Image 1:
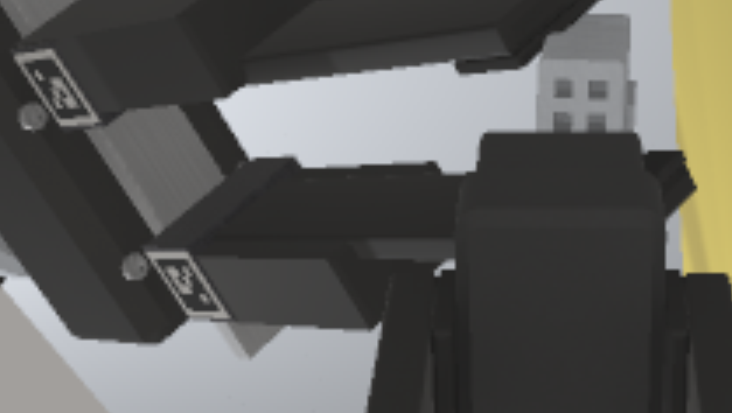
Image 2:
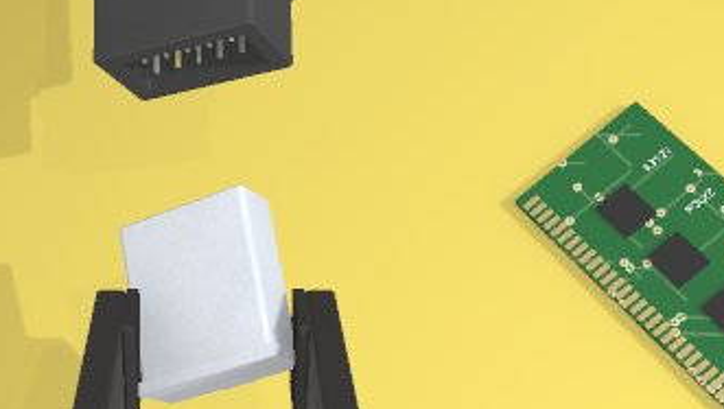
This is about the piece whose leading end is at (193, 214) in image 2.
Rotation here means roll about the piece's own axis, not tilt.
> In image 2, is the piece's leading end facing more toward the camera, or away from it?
away

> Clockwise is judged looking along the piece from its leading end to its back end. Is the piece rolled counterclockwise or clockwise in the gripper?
clockwise

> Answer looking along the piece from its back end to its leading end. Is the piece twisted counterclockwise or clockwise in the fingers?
counterclockwise

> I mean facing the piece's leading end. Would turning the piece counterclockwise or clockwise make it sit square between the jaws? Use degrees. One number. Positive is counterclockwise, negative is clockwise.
28

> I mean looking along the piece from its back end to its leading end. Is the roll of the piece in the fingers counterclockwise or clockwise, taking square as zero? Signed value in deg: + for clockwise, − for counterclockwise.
-28
